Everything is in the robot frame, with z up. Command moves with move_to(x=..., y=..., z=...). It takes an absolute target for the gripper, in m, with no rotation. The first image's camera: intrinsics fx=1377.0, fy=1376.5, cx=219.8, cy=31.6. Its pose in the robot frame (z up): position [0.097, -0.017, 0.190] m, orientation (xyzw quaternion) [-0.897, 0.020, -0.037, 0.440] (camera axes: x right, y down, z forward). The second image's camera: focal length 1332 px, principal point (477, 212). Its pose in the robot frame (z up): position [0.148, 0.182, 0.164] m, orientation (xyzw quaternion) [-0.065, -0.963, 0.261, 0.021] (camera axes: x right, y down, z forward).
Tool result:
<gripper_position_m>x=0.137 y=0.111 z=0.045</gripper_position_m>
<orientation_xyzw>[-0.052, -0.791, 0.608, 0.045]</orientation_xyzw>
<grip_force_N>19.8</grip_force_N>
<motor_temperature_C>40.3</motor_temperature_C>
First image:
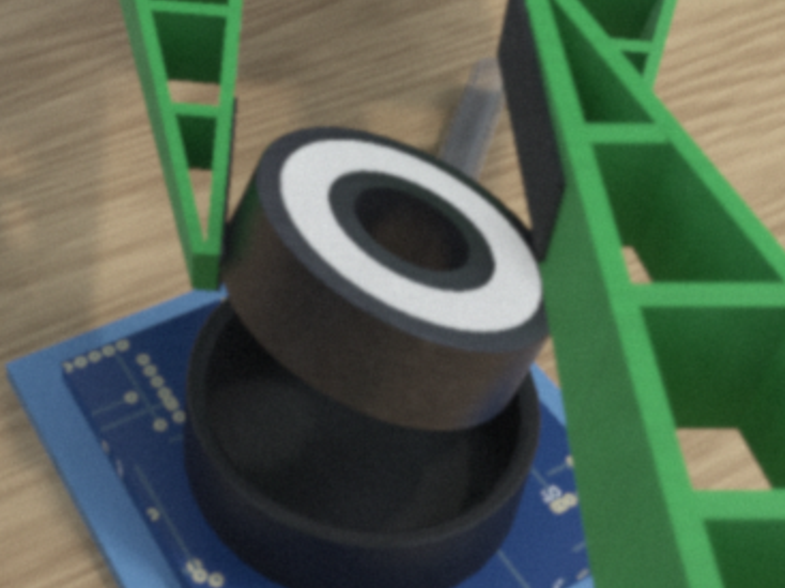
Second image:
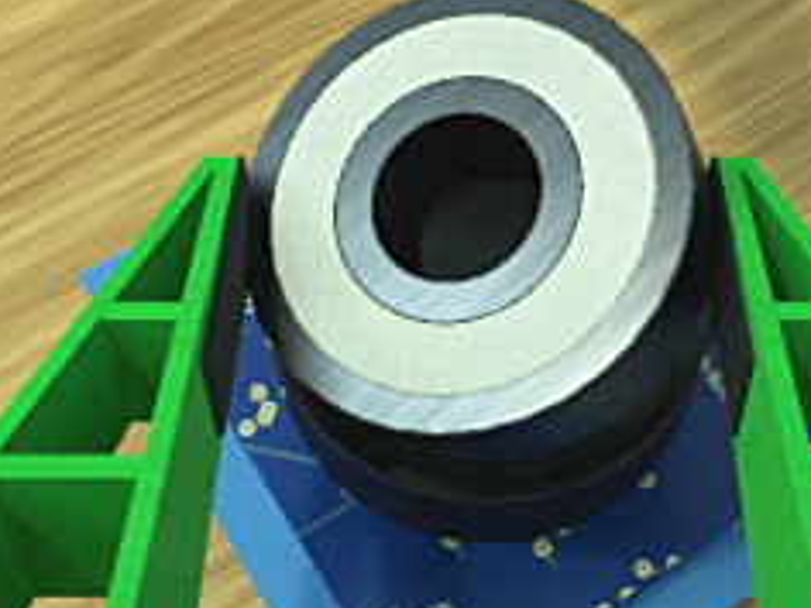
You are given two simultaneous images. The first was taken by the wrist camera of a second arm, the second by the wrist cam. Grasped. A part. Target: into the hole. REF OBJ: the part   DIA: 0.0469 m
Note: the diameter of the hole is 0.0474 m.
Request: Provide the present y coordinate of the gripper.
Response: 0.111 m

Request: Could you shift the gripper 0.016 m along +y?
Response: move_to(x=0.137, y=0.127, z=0.045)
